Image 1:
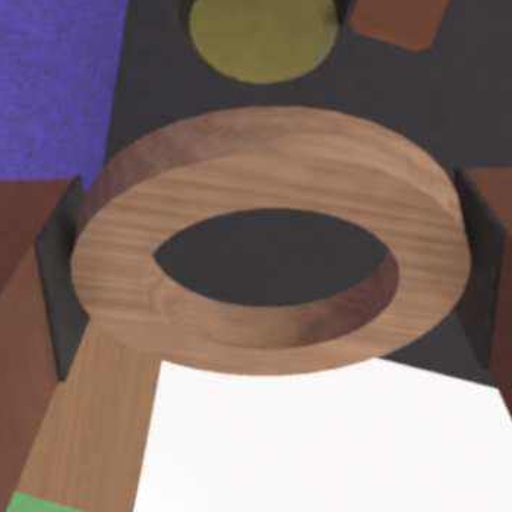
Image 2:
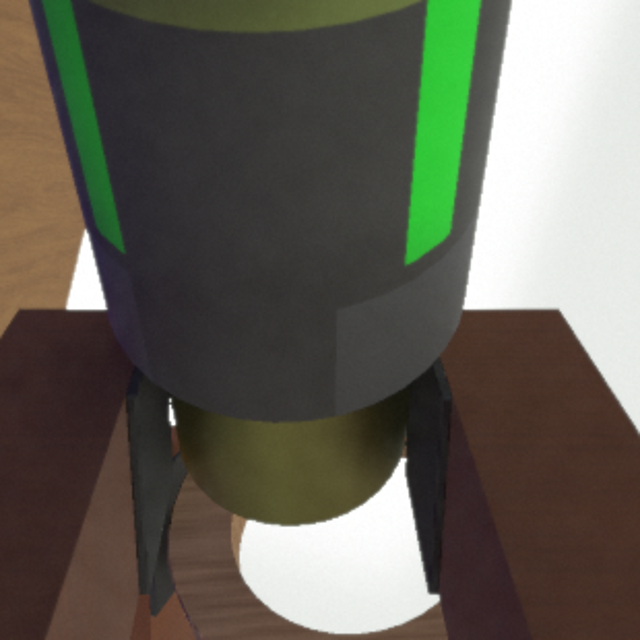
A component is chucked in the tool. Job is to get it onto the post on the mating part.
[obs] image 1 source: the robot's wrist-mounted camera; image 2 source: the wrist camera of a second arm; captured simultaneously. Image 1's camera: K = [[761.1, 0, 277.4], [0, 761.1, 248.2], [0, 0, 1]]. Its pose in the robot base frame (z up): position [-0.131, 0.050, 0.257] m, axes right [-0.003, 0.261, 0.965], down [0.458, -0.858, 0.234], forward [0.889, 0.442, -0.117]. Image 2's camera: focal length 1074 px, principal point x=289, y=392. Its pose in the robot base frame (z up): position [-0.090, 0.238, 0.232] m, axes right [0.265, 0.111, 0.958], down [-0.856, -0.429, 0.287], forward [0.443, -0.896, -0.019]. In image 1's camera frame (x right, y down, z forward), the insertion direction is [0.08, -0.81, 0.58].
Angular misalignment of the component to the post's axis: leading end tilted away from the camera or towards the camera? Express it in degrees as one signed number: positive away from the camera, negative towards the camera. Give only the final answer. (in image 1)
+1

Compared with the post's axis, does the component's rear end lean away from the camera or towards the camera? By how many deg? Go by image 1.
1° towards

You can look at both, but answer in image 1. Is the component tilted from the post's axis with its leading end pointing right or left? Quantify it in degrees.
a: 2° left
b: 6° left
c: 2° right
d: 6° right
b

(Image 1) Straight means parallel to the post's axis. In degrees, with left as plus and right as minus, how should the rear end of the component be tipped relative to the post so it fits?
+6°

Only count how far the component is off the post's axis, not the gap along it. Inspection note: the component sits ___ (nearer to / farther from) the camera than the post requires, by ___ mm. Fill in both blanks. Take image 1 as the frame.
Farther from, 9.2 mm
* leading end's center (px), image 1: x=270, y=243
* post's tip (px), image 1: x=256, y=31
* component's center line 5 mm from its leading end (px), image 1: x=271, y=272
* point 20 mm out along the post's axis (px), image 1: x=242, y=124
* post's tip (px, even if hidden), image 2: x=292, y=436
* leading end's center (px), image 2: x=352, y=520
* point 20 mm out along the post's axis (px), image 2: x=296, y=525
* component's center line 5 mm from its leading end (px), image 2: x=354, y=539
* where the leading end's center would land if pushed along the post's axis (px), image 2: x=357, y=377
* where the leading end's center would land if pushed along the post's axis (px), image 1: x=287, y=81

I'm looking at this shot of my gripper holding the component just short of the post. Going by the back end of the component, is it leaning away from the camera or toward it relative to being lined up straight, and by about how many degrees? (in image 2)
Toward the camera, 2°

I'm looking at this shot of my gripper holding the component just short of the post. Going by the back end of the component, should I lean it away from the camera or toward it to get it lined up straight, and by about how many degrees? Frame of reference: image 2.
Away from the camera, 2°

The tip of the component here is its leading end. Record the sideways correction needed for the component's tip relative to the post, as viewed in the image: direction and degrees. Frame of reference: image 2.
Right, 6°

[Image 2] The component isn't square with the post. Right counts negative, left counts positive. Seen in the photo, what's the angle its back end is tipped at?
-6°
